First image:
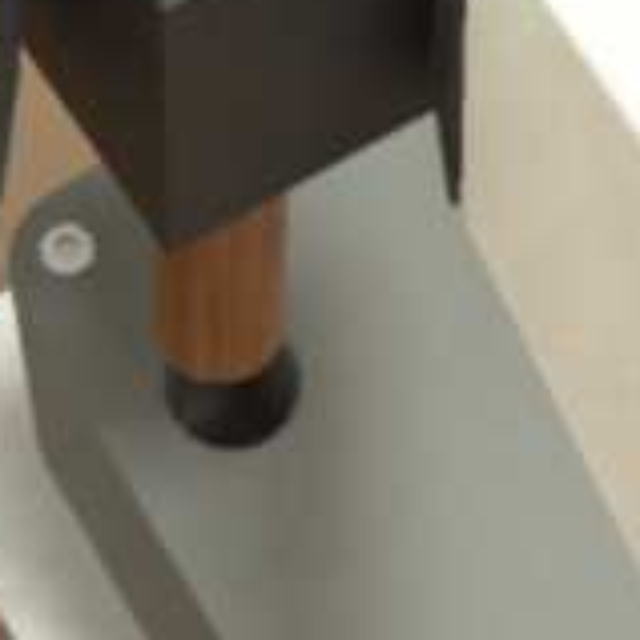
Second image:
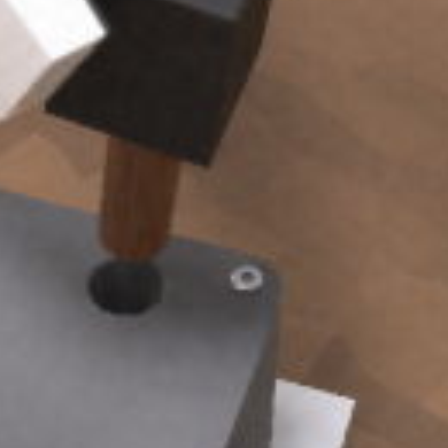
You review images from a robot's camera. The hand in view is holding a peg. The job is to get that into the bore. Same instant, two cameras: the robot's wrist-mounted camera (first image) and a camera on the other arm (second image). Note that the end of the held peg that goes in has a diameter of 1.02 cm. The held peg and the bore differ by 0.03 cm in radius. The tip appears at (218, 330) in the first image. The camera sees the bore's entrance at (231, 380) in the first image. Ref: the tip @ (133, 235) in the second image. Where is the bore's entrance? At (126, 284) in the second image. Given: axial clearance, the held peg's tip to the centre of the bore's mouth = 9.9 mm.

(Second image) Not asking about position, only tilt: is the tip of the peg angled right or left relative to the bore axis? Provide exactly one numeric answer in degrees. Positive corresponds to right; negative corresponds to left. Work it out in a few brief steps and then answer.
Tip at (133, 235)
30 mm back along its center line: (152, 98)
If it were straight, that would be at (130, 75)
The difference has a component of 21.7 px right
At about 7.89 px/mm, that's 21.7 / 7.89 = 2.8 mm
Its rear end leans asin(2.8 / 30) = 5° that way, so its tip points left
Answer: -5
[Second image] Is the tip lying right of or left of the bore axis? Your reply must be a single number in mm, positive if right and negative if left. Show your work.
Tip at (133, 235), bore at (126, 284)
Gap along the axis ≈ 9.9 mm
Pushed straight in, it lands at (133, 282)
Its miss has a component of 7.0 px right
Scale that way ≈ 6.97 px/mm
Offset = 7.0 / 6.97 = 1.0 mm
Answer: 1.0
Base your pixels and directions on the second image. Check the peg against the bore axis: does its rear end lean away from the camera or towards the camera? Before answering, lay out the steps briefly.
If it were straight, the peg would be seen about 42° from end-on
It's seen about 35° from end-on
Its rear end leans 42 - 35 = 7° towards the camera, so its tip points away from the camera
Answer: towards
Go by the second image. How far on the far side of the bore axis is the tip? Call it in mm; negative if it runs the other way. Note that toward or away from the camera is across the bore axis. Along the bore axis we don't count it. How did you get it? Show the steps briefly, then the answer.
The second image: tip at (133, 235), bore at (126, 284)
The first image: tip at (218, 330), bore at (231, 380)
Let g be the gap along the axis, d the offset away from the second image's camera, and s the offset to the right in the second image
s ≈ 1.0 mm
In the second image it looks 6.7 mm out along the axis: 0.65 g + 0.76 d = 6.7
In the first image it looks 3.7 mm out along the axis: 0.34 g - 0.76 d + 0.56 s = 3.7
Solving: g = 9.9 mm, d = 0.3 mm
Answer: 0.3
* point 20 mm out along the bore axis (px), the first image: (231, 283)
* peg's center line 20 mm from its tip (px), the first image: (218, 184)
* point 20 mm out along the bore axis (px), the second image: (124, 186)
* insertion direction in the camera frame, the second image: [-0.03, 0.78, 0.63]
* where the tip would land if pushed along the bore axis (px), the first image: (218, 376)
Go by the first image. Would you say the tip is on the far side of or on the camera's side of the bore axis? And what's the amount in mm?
0.3 mm to the far side
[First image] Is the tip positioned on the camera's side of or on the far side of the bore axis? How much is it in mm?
0.3 mm to the far side
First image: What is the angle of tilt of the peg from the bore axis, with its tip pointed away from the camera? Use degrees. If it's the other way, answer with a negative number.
-9
